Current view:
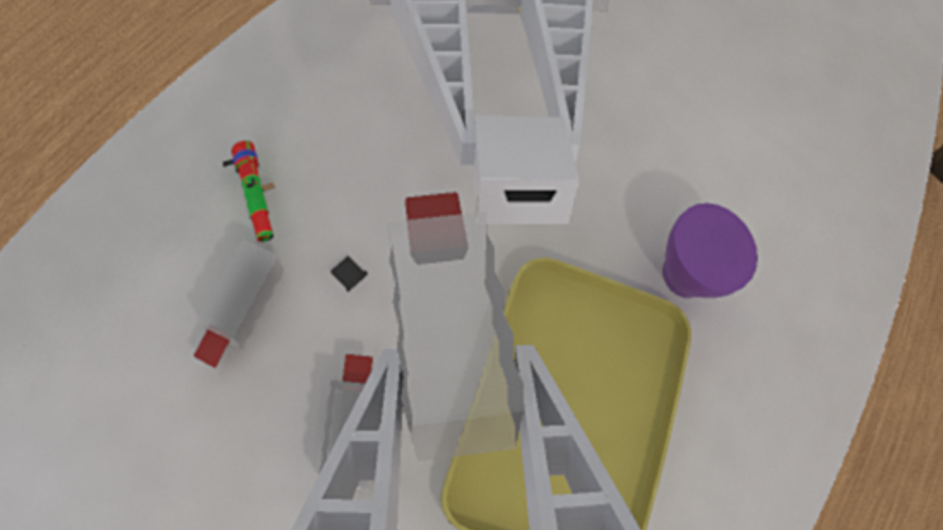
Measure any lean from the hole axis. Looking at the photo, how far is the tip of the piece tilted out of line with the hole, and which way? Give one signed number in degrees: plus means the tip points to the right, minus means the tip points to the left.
-6°

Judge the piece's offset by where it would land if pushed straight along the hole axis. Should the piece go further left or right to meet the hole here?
right

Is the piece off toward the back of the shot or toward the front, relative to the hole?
Toward the front

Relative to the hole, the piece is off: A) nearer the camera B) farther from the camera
A

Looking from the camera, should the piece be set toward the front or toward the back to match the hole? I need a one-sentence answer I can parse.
It should be set toward the back.
